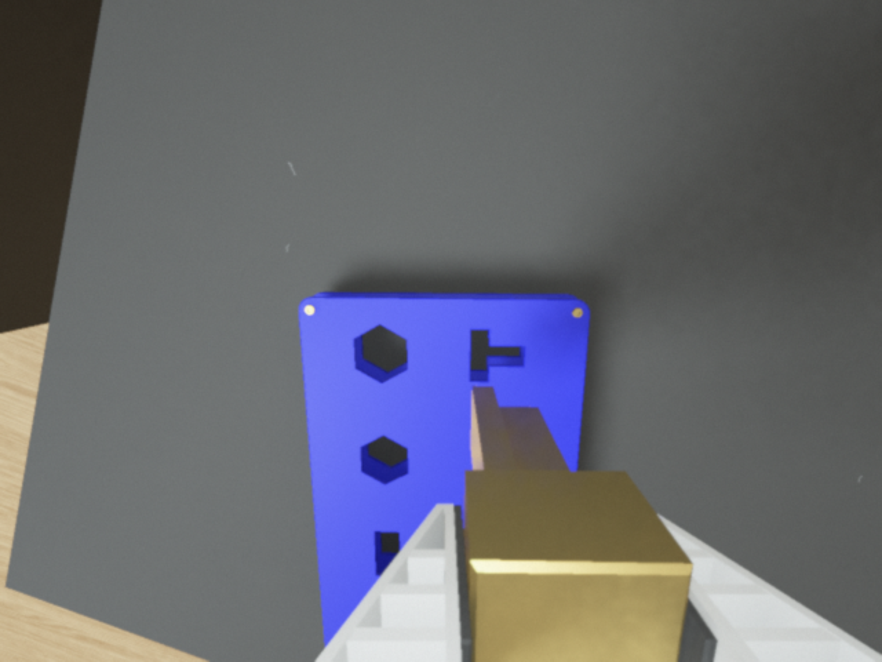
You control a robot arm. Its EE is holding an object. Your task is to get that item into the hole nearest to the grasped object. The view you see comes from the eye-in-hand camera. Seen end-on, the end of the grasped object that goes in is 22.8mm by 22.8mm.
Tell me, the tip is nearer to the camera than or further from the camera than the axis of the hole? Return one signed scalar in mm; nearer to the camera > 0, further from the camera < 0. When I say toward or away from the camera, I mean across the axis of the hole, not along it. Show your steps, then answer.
Tip at (504, 417), hole at (497, 356)
Gap along the axis ≈ 43.5 mm
Pushed straight in, it lands at (495, 375)
Its miss has a component of 18.1 px further from the camera
Scale that way ≈ 2.16 px/mm
Offset = 18.1 / 2.16 = 8.4 mm
Answer: -8.4
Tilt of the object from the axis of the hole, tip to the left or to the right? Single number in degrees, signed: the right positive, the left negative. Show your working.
Tip at (504, 417)
50 mm back along its center line: (532, 511)
If it were straight, that would be at (524, 511)
The difference has a component of 7.7 px to the right
At about 4.39 px/mm, that's 7.7 / 4.39 = 1.8 mm
Its rear end leans asin(1.8 / 50) = 2° that way, so its tip points to the left
Answer: -2
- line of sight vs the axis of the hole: 17°
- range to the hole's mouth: 18.7 cm
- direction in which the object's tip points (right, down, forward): [0.02, -0.23, 0.97]
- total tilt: 2°
